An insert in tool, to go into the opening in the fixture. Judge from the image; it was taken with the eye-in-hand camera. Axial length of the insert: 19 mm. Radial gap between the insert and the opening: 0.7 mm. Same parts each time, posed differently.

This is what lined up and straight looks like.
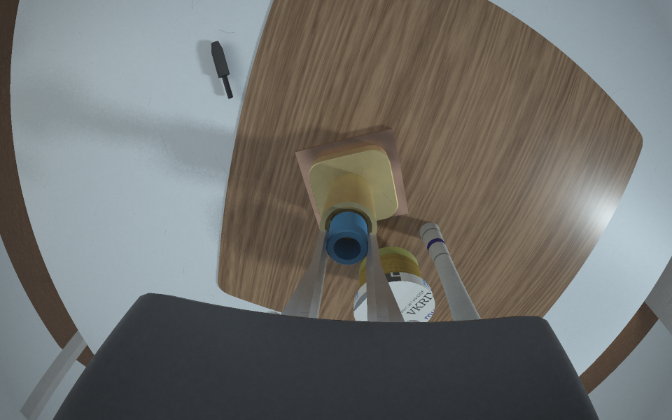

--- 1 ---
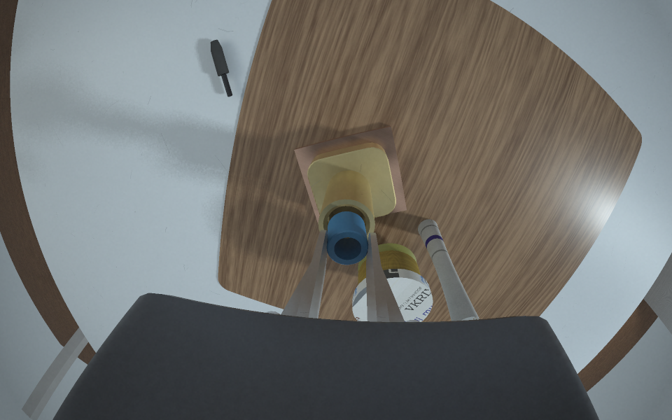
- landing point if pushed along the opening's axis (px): (346, 225)
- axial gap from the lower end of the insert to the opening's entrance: 3 mm

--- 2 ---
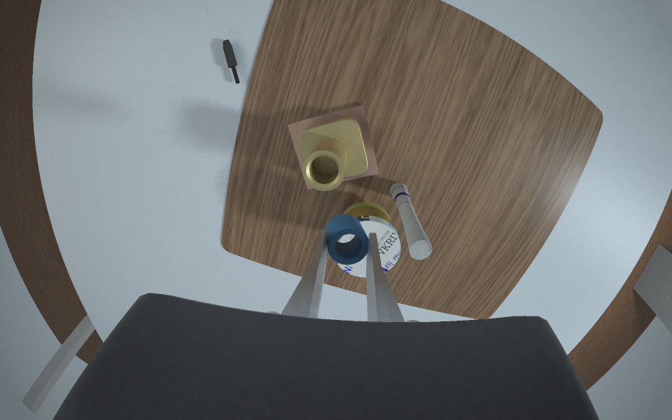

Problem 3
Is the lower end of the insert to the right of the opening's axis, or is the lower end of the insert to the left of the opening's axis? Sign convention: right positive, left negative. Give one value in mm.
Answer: 19
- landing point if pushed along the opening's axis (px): (347, 190)
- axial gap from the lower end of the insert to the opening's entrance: 59 mm

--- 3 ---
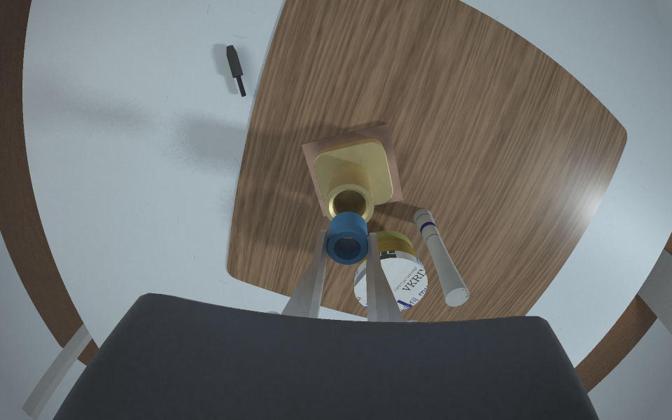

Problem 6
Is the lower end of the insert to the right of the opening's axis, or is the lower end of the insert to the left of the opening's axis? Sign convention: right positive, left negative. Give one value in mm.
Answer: 0
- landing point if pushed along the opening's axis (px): (349, 207)
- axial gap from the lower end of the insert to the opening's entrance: 26 mm

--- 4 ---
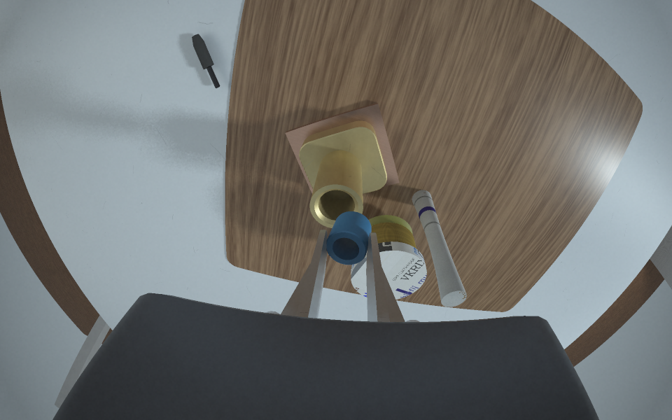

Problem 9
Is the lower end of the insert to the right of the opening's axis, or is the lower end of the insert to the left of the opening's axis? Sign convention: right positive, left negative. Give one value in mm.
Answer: 10
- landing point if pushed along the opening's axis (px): (353, 210)
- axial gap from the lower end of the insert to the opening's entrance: 15 mm

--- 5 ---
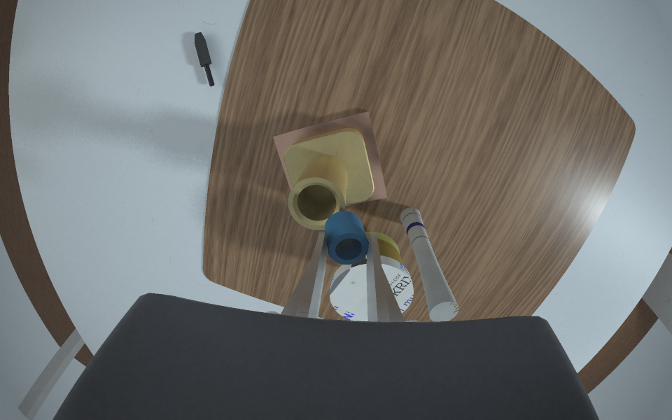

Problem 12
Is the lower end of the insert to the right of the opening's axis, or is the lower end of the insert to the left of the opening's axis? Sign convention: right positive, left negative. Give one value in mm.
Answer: 16
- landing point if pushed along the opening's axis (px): (343, 223)
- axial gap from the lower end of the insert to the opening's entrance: 4 mm

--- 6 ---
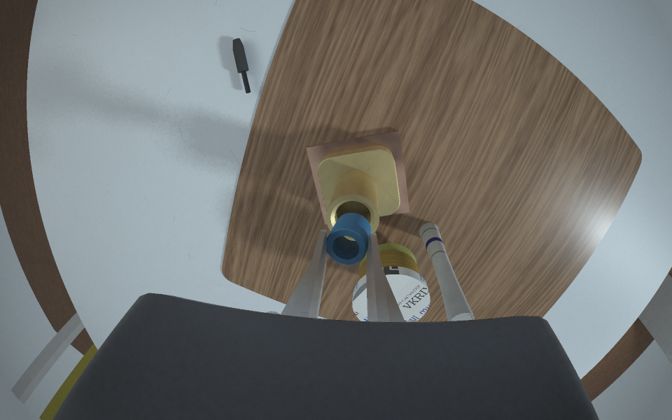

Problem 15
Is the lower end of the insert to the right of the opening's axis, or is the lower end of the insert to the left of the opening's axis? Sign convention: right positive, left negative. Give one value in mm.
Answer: 1
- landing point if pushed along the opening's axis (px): (353, 219)
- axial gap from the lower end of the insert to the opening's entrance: 12 mm

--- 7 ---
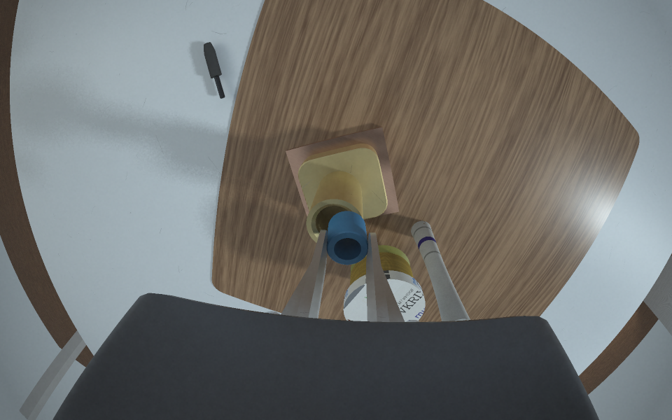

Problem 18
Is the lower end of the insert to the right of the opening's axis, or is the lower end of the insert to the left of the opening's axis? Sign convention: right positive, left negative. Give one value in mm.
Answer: 6
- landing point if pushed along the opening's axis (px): (347, 226)
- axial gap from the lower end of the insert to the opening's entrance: 1 mm
